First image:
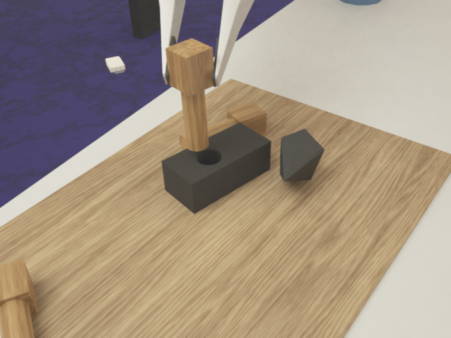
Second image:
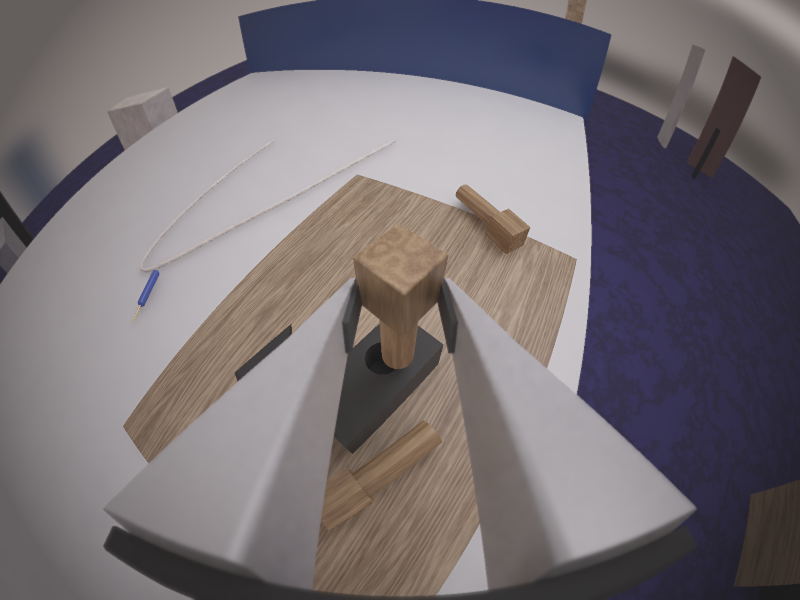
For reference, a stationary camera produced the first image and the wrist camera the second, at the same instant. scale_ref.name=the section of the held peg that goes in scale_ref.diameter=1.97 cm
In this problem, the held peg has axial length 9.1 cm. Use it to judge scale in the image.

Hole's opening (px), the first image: (208, 157)
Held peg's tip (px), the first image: (197, 144)
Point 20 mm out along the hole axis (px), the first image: (207, 138)
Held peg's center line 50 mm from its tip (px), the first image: (193, 94)
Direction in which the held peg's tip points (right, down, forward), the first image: [0.04, 0.79, 0.61]
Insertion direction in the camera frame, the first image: [0.02, 0.79, 0.62]
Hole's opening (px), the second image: (382, 358)
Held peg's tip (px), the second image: (397, 354)
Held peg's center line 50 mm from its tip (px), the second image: (399, 311)
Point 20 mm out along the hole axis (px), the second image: (380, 344)
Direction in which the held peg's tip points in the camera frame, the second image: [-0.02, 0.56, 0.83]
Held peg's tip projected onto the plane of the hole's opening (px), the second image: (397, 361)
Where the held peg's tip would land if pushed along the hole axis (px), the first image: (198, 154)
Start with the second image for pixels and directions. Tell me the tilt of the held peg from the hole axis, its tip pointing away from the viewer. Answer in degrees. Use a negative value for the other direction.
+1
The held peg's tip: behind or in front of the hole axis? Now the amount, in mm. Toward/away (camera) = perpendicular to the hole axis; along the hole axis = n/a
In front, 3.1 mm
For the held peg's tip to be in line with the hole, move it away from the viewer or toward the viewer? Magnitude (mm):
Away, 3.1 mm
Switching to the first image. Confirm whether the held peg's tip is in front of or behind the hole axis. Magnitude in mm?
Behind, 4.2 mm
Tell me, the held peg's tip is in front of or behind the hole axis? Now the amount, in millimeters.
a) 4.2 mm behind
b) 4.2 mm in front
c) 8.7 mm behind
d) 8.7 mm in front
a
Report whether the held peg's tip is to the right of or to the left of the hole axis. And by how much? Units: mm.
Left, 9.4 mm
